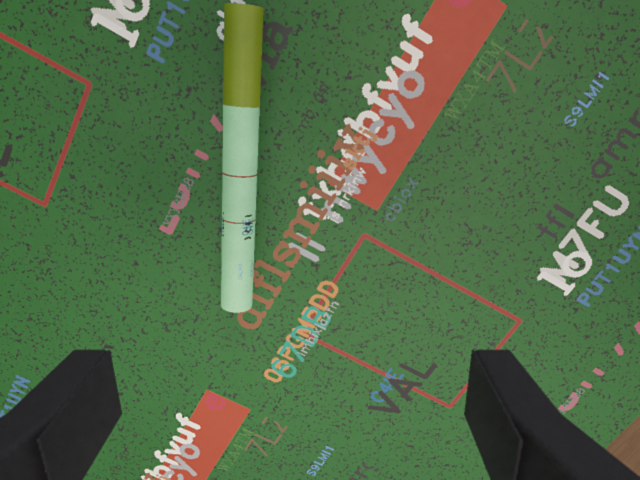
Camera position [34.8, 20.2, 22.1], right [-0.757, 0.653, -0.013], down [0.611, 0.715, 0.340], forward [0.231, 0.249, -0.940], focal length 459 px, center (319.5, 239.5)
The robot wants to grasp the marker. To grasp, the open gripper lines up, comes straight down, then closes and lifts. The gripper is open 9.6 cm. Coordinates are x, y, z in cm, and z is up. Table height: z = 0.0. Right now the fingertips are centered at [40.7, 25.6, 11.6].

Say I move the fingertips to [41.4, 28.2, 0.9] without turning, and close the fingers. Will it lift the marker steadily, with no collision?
No
